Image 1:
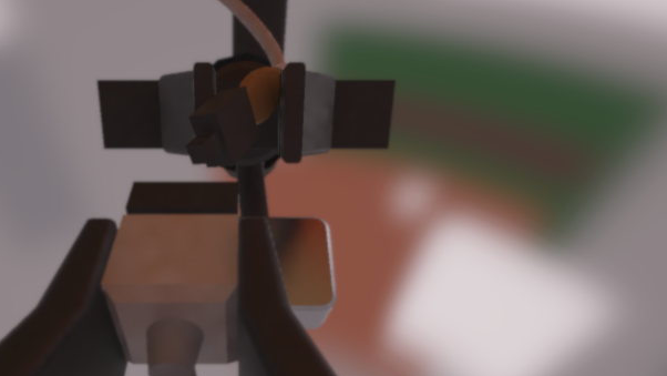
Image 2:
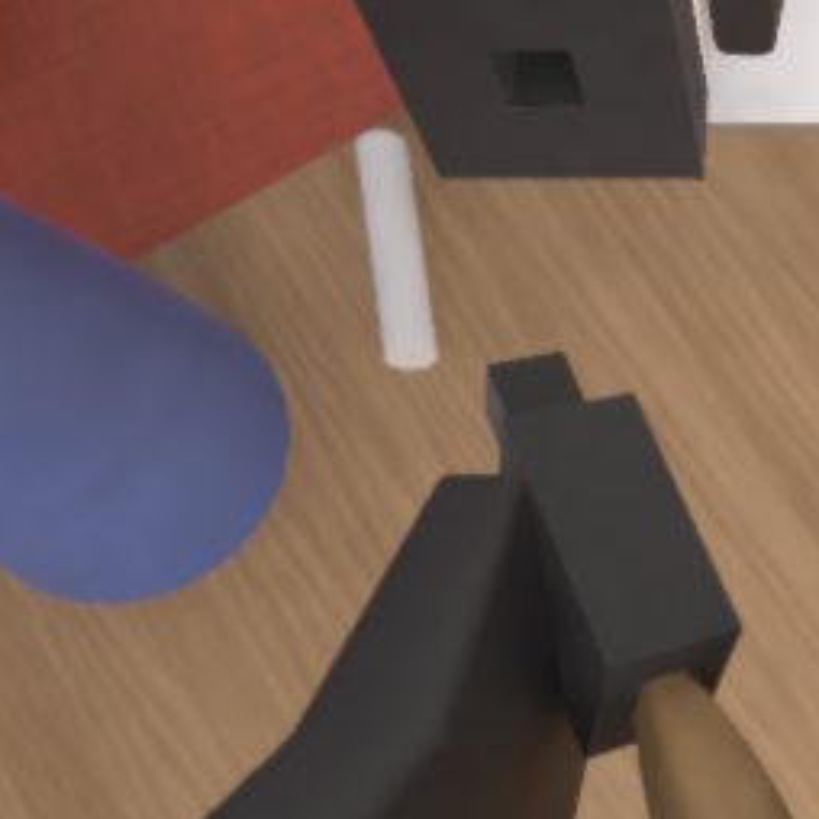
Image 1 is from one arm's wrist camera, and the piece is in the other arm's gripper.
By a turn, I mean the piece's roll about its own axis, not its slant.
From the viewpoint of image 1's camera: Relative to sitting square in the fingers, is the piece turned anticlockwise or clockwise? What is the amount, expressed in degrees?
Anticlockwise, 18°
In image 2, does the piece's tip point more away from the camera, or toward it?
Away
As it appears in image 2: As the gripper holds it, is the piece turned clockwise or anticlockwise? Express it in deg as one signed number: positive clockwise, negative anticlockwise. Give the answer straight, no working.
18
